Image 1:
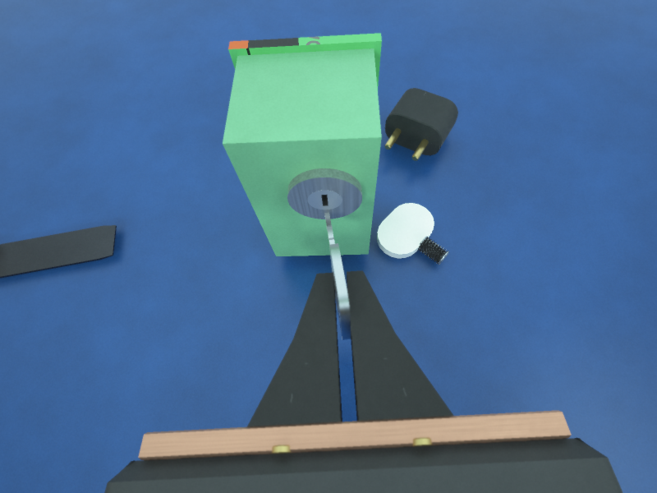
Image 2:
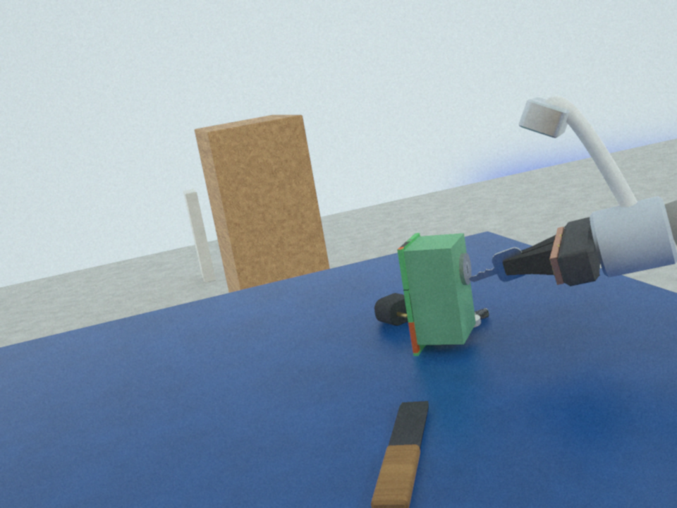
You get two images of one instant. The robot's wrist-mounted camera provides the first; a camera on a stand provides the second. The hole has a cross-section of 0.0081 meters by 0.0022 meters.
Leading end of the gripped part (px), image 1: (327, 214)
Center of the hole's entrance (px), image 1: (324, 200)
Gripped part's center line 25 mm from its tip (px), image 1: (334, 260)
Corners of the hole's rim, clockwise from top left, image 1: (321, 194), (327, 194), (328, 205), (322, 206)
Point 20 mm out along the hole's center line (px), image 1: (324, 245)
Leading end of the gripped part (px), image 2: (469, 279)
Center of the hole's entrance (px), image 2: (467, 268)
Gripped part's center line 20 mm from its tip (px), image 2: (489, 271)
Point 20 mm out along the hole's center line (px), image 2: (489, 267)
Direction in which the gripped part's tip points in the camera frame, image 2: [-0.88, 0.35, 0.33]
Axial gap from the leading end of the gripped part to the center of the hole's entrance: 0.5 mm
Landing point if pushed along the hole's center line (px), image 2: (468, 279)
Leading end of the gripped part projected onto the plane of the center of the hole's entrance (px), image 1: (327, 213)
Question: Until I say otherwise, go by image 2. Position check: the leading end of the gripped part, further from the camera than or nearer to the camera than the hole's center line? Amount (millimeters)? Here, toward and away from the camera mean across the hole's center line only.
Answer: 3.2 mm further
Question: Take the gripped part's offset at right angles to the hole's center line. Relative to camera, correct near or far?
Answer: Near
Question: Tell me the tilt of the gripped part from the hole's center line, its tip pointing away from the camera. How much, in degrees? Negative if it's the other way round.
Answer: -3
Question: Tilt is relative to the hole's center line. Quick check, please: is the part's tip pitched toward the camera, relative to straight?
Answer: Yes
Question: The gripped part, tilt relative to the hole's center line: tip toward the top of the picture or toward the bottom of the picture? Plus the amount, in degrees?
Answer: 17 degrees down
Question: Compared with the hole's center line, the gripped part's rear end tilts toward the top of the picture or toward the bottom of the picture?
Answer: Up
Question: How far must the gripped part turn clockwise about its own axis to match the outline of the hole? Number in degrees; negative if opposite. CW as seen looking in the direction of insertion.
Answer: 0
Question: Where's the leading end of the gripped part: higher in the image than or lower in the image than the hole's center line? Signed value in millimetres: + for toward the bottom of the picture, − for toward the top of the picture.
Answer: +9.5
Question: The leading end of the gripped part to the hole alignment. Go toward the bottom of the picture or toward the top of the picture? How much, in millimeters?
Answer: 9.5 mm up
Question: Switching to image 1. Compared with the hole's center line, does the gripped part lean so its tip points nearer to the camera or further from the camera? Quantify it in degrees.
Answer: 16 degrees further
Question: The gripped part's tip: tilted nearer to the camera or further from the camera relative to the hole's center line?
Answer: Further
